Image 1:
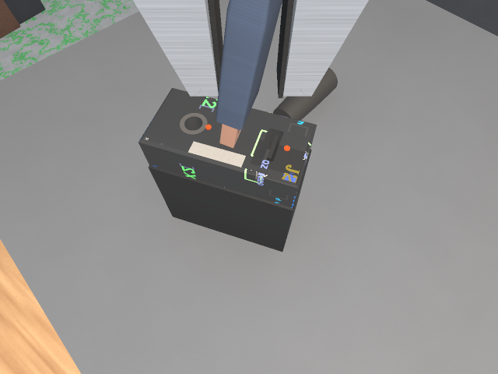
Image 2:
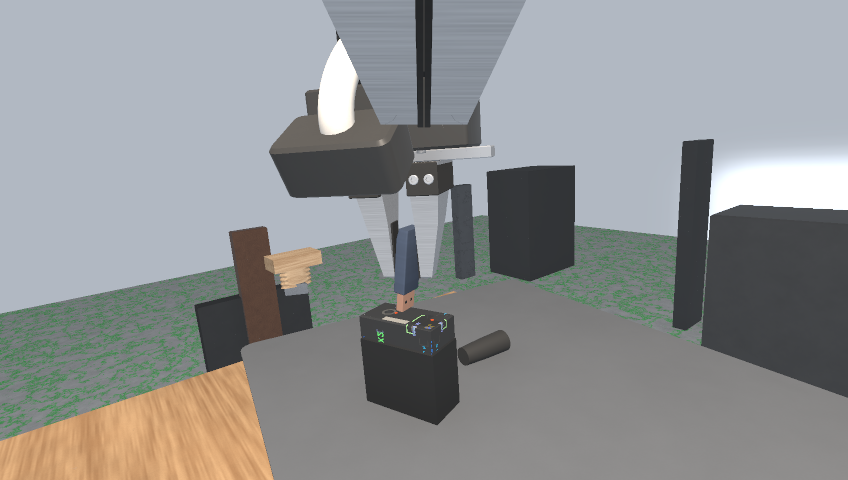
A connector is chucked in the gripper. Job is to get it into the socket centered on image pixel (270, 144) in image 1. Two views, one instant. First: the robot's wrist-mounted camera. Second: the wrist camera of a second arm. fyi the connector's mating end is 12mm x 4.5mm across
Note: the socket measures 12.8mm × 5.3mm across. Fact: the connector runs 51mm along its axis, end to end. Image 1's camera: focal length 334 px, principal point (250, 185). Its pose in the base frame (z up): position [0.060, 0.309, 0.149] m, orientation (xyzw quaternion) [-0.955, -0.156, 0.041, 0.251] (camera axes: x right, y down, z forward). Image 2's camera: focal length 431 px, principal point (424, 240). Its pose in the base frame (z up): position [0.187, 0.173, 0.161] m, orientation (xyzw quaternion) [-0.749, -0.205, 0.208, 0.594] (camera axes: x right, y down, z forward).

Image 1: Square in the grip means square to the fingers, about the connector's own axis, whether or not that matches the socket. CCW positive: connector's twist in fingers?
-19°
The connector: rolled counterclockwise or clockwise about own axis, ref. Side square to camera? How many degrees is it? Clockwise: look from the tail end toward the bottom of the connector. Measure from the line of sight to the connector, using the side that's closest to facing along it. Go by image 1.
Clockwise, 11°
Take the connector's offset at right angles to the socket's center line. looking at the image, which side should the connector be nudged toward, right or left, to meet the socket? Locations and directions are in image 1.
right
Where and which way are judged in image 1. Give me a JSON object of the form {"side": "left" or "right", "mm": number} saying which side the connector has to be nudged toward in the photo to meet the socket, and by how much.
{"side": "right", "mm": 12}
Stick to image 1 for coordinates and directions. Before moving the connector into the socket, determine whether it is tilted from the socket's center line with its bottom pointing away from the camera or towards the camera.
Away
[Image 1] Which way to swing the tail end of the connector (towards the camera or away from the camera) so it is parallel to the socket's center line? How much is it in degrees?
Away, 4°
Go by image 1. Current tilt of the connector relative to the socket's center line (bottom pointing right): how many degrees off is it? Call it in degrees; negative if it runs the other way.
-9
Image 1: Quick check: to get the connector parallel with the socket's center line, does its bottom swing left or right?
Right
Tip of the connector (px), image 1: (233, 130)
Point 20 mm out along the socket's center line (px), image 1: (274, 100)
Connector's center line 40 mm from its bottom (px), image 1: (254, 16)
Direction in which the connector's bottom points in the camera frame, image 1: [-0.16, 0.43, 0.89]
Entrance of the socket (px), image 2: (424, 318)
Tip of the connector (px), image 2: (405, 308)
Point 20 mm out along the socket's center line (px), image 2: (422, 287)
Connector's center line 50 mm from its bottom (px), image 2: (409, 229)
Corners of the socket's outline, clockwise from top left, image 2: (414, 321), (426, 314), (433, 315), (422, 323)
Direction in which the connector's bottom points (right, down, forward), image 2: [-0.07, 0.95, 0.30]
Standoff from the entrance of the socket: 6 mm
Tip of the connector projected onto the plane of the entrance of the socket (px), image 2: (405, 317)
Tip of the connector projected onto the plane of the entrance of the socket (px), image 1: (233, 143)
